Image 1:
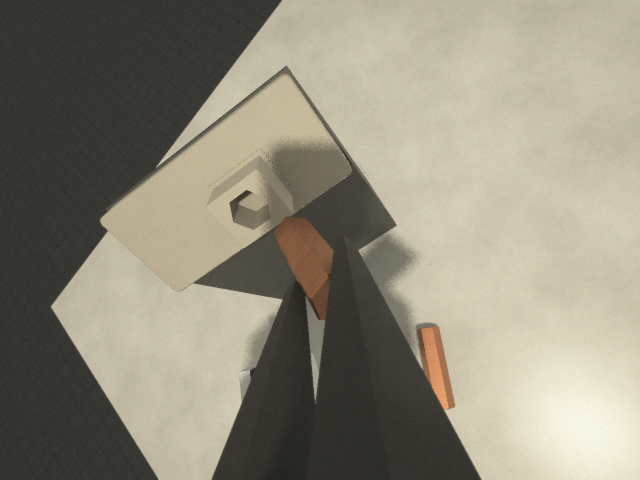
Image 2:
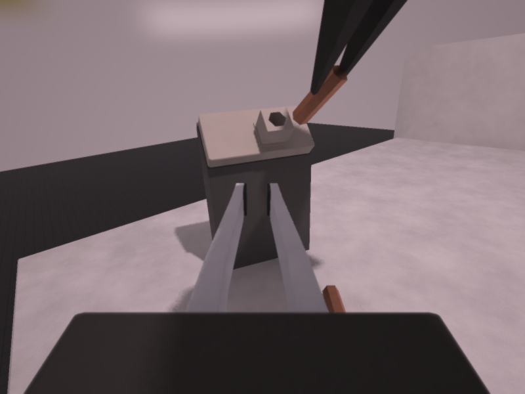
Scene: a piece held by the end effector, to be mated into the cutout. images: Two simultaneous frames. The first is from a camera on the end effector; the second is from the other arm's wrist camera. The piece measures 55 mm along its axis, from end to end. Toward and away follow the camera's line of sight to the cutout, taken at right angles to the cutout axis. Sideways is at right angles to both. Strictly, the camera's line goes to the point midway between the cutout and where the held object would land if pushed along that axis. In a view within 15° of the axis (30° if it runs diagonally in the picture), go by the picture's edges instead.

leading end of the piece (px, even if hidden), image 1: (292, 233)
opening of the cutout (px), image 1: (250, 210)
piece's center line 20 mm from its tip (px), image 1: (305, 252)
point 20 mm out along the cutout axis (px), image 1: (246, 230)
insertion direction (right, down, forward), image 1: [-0.09, -0.45, 0.89]
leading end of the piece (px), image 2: (299, 118)
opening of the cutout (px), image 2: (277, 119)
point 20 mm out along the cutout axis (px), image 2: (283, 104)
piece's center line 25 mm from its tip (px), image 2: (315, 99)
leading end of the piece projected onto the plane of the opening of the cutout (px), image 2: (293, 129)
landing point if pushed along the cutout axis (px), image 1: (291, 217)

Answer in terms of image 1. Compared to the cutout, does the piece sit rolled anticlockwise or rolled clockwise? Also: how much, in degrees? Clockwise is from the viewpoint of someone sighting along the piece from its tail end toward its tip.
14° anticlockwise

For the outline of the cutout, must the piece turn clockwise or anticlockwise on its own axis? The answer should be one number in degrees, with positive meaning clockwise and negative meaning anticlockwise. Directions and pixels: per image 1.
+14

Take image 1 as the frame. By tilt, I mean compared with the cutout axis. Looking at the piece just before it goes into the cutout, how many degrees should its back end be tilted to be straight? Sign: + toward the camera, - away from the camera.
-7°

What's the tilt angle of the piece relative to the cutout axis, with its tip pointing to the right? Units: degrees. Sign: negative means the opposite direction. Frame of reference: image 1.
-11

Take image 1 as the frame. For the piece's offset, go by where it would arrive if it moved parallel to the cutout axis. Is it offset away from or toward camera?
Away

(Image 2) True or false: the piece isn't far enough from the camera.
True

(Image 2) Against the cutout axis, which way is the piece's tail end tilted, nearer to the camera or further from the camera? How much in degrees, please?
7° further

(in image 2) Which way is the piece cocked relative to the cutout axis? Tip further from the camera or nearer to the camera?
nearer
